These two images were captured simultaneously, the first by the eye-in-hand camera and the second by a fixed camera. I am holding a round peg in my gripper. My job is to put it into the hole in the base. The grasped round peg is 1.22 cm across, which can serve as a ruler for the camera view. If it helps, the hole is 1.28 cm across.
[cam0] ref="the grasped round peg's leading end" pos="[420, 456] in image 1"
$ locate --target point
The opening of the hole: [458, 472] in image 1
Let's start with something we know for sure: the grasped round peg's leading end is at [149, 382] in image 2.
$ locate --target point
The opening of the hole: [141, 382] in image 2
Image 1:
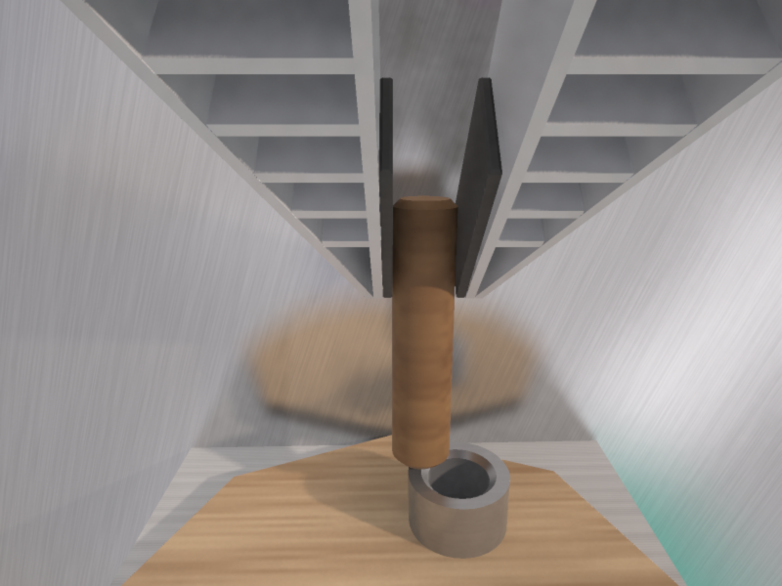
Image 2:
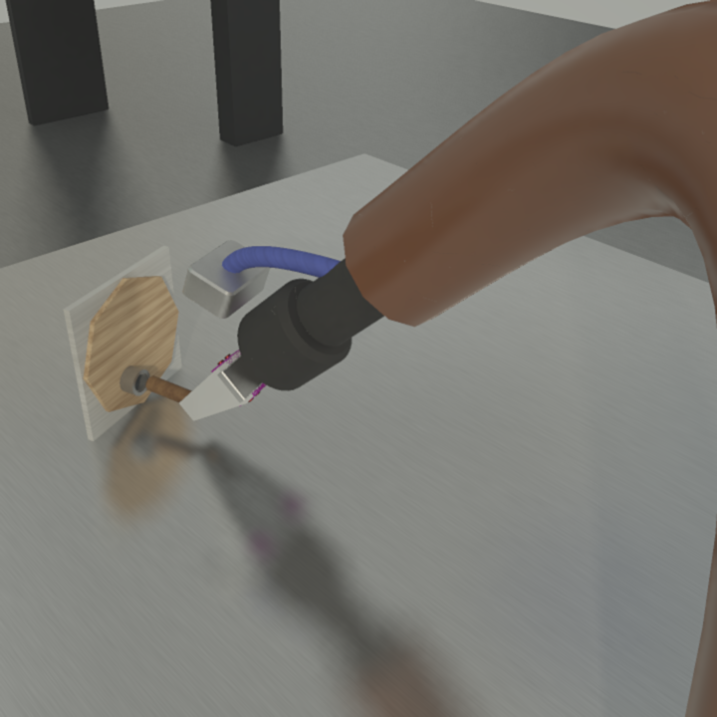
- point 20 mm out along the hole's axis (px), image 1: [460, 387]
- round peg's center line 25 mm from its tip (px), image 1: [422, 347]
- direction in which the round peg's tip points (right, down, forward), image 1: [0.00, 0.96, 0.27]
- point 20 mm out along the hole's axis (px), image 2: [163, 389]
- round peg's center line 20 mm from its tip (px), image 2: [170, 390]
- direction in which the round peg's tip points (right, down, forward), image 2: [-0.89, -0.31, 0.33]
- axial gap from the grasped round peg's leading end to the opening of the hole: 1 mm
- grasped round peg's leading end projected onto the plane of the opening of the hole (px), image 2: [148, 382]
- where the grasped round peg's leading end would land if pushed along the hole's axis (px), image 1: [420, 460]
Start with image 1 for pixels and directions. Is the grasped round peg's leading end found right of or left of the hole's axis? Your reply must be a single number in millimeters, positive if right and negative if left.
-8
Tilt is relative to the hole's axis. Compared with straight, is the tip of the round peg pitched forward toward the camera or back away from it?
The tip is pitched forward toward the camera.
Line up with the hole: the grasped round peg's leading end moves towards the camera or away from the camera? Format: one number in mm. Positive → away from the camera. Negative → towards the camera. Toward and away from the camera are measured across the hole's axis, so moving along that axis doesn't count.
-3
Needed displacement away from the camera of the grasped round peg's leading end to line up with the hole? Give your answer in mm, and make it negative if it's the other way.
-3
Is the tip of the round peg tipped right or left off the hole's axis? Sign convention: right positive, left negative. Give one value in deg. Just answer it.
-1
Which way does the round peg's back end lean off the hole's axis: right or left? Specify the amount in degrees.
1 degree right
